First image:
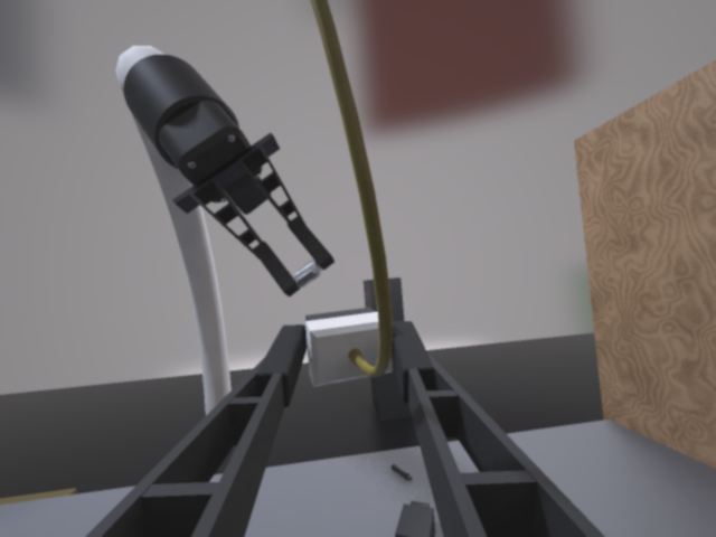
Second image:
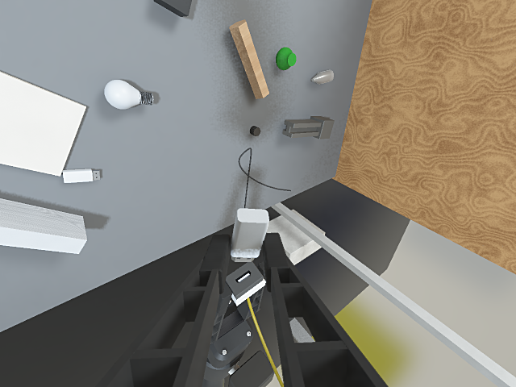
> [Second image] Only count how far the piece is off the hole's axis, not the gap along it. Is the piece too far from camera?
No
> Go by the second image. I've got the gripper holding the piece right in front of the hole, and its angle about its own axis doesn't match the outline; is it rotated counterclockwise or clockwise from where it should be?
It's rotated 32° clockwise from where it should be.
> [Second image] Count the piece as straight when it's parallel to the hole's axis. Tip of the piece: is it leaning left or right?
Left.
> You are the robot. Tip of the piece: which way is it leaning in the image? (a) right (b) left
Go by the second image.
b
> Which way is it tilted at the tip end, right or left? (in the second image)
left
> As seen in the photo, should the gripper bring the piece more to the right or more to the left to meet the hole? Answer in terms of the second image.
It should bring it more to the left.
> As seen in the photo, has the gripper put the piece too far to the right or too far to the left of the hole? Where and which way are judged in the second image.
It has put it too far to the right.
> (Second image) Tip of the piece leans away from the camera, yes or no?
No
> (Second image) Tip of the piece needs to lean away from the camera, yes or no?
Yes
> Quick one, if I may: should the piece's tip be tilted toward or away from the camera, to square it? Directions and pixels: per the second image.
Away
